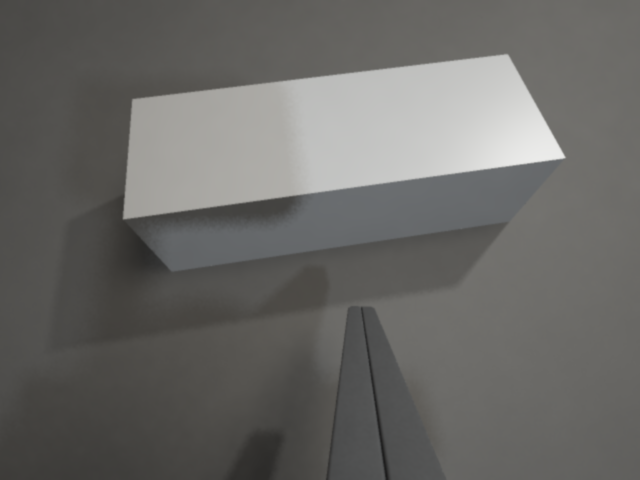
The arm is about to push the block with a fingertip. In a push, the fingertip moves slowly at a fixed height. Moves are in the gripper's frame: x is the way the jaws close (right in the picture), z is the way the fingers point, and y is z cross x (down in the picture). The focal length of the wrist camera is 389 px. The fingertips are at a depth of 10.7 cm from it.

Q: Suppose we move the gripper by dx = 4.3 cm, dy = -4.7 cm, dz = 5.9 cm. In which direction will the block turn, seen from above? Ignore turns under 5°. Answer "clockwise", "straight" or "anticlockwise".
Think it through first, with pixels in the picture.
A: The push goes from (360, 314) to (470, 111).
In the picture, it goes mostly up.
The center of mass is at (336, 165). Projected to the push's height, it's at (337, 138).
The push's line passes right of the center of mass.
Pushing up, right of the center of mass, turns it counterclockwise.
Answer: anticlockwise
